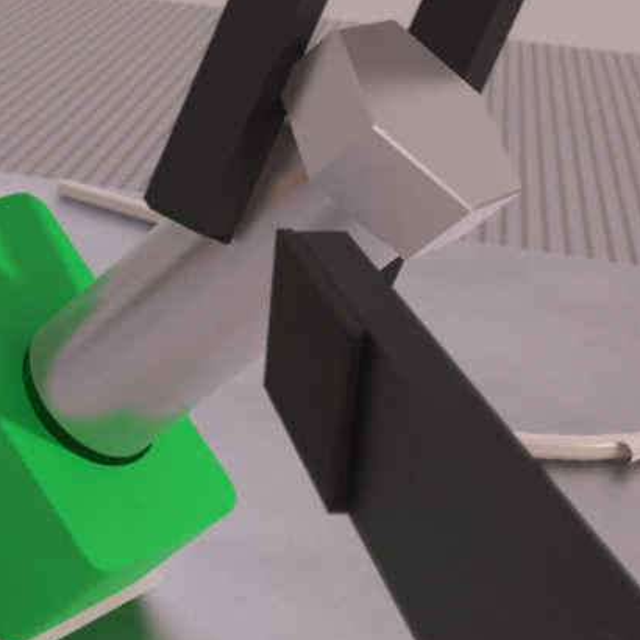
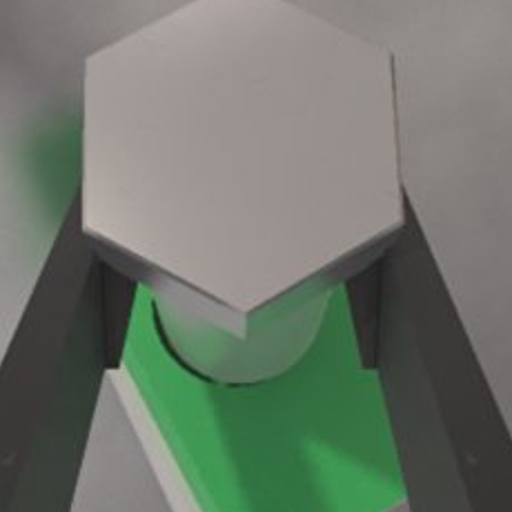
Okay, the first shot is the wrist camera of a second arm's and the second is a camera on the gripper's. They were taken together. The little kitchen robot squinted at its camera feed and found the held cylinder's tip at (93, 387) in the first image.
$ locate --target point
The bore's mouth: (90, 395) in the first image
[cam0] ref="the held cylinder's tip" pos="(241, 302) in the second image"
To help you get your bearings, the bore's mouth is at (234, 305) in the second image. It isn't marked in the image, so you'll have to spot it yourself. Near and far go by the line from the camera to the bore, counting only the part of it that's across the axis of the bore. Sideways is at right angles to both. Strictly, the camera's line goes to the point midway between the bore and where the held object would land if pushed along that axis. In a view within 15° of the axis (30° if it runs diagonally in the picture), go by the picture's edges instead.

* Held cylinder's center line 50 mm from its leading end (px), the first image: (270, 241)
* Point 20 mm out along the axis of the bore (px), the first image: (149, 341)
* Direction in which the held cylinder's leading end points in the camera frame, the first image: [-0.56, 0.54, 0.63]
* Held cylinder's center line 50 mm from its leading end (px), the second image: (241, 229)
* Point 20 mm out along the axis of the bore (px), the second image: (243, 278)
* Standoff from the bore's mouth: 2.6 mm
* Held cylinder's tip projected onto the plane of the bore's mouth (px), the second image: (240, 305)
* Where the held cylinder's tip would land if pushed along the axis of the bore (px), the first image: (85, 394)
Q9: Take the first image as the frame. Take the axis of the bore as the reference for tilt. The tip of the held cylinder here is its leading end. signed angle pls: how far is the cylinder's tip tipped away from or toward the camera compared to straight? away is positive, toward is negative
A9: -5°
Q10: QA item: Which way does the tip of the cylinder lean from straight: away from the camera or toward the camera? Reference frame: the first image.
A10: The tip leans 5° toward the camera.
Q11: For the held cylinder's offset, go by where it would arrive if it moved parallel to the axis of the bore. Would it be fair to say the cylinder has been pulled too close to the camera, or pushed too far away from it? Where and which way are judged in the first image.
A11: pulled
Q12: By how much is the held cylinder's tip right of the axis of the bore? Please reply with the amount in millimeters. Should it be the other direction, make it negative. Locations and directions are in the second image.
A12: 1.2
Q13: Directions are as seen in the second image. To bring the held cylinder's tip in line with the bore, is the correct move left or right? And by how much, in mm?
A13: Left, 1.2 mm
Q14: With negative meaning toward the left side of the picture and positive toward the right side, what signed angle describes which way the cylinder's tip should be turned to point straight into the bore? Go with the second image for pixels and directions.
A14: -5°
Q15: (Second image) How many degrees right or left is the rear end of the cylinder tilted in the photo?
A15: 5° left.
